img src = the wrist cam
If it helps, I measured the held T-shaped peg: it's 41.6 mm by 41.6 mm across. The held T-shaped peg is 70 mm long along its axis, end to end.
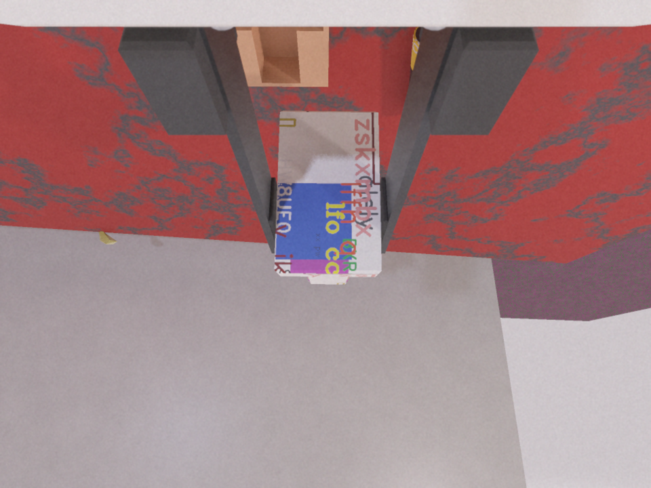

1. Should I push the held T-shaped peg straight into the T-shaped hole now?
No. Tilt the held T-shaped peg's tail end 9 degrees toward the camera, pivoting on its tip. Move the held T-shaped peg 25.2 mm left and 21.5 mm toward the camera. Then guide it straight in.
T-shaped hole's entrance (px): (276, 48)
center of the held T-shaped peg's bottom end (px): (329, 133)
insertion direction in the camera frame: [0.00, -0.93, 0.36]
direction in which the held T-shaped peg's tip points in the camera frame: [0.01, -0.98, 0.21]
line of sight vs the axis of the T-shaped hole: 43 degrees
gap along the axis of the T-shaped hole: 27.7 mm
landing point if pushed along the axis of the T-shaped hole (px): (329, 86)
